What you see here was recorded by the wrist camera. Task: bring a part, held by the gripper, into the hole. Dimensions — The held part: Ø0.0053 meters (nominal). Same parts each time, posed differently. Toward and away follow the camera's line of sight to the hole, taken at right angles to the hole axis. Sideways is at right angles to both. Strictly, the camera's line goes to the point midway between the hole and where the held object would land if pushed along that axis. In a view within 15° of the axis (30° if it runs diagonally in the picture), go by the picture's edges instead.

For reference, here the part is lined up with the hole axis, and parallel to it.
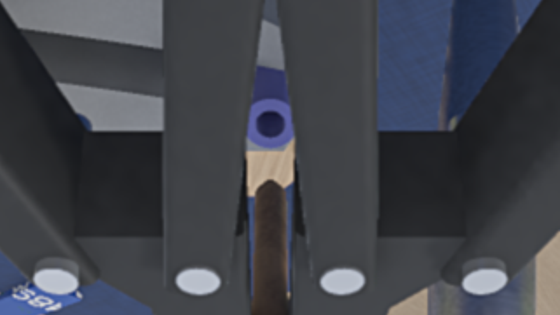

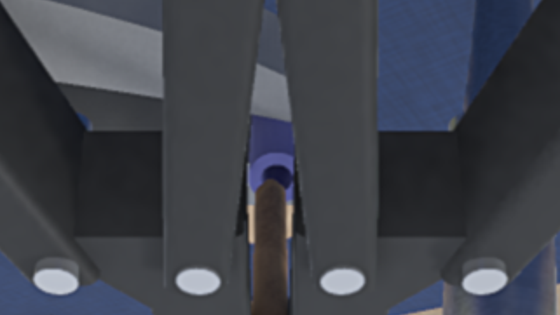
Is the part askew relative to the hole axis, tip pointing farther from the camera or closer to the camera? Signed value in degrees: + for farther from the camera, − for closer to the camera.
-2
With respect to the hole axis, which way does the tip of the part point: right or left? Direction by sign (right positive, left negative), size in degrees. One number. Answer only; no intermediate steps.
-1
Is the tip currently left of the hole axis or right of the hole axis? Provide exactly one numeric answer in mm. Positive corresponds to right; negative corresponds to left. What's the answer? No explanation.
-1.1
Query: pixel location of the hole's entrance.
(276, 178)
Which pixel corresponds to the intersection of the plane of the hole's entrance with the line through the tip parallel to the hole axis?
(270, 174)

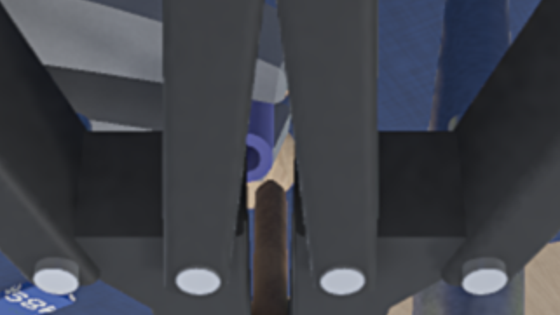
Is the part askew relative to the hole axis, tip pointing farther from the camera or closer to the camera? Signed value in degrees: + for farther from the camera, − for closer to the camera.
1
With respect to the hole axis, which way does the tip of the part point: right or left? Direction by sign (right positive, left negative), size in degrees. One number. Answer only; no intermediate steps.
-1
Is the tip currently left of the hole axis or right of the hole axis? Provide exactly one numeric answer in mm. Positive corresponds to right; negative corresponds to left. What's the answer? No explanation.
4.4
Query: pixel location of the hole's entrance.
(244, 158)
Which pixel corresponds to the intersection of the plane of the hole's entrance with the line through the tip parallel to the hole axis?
(270, 158)

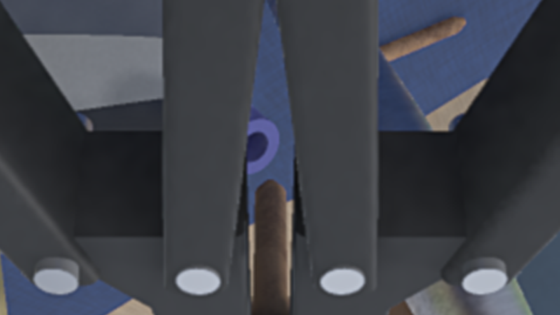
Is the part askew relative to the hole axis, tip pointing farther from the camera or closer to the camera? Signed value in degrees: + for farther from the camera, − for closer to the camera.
20
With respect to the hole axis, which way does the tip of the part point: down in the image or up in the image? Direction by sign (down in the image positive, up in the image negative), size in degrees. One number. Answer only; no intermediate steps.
-24
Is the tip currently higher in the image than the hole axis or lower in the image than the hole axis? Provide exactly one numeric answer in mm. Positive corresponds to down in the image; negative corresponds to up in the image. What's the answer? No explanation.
2.6
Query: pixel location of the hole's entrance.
(254, 147)
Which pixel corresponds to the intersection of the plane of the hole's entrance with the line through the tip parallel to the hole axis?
(255, 169)

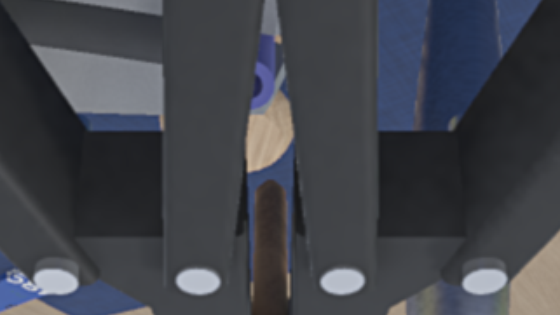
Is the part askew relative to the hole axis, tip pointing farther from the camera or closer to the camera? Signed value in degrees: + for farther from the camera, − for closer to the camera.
0
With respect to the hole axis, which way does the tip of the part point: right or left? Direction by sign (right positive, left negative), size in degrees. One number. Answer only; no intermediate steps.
0
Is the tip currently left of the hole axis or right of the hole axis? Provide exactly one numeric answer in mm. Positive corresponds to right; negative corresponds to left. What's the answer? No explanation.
4.1
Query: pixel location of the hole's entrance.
(248, 85)
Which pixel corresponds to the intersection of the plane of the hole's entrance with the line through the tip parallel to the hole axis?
(270, 97)

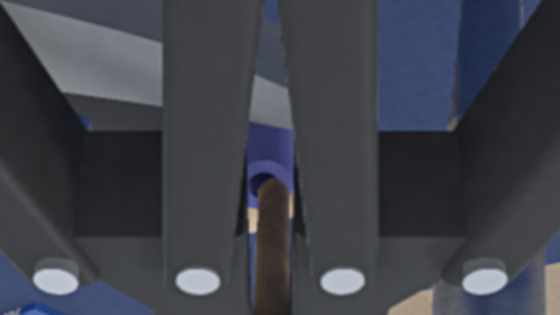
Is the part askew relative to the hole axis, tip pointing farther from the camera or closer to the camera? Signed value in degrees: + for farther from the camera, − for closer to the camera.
0
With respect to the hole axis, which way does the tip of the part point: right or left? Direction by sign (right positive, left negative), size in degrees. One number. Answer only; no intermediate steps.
1
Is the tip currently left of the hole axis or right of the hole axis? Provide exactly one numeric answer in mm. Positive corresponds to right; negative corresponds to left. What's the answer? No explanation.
1.7
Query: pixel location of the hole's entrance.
(264, 186)
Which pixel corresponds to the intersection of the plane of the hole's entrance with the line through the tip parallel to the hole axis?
(274, 182)
